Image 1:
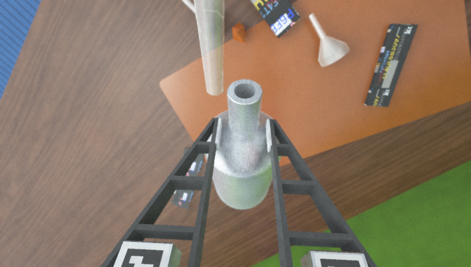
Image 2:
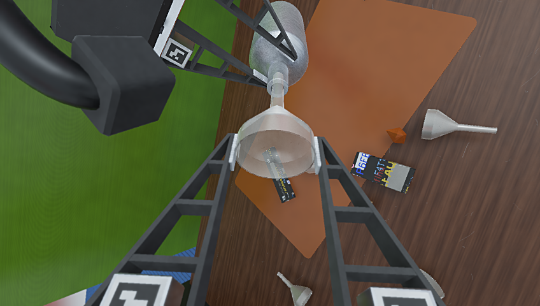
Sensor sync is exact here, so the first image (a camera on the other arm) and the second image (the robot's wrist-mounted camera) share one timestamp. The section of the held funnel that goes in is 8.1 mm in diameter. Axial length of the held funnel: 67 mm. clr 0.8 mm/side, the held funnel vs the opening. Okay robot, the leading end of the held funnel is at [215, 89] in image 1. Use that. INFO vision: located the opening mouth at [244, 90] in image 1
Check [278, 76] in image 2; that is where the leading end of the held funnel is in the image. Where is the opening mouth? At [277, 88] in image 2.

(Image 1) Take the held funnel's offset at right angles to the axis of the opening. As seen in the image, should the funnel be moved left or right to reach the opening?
Right
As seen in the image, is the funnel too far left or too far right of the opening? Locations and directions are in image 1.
Too far left
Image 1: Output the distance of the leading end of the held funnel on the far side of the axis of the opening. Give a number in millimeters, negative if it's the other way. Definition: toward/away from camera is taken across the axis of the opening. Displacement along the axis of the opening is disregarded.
-8.1
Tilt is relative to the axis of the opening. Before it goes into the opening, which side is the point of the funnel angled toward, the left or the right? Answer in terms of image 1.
It's angled toward the left.
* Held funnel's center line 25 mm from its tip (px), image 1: [210, 22]
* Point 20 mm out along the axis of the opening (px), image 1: [246, 50]
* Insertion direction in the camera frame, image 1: [0.02, 0.56, 0.83]
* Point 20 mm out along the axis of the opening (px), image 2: [276, 104]
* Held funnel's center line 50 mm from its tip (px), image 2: [276, 131]
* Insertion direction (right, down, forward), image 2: [0.04, -0.75, 0.66]
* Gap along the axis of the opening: 9.1 mm
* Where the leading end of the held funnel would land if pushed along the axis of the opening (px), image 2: [278, 69]
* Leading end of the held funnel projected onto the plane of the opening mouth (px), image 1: [217, 105]
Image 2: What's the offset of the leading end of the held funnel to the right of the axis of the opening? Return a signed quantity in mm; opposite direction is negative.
+0.2
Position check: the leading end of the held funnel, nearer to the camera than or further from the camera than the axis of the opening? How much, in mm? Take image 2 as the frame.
Nearer, 14.8 mm
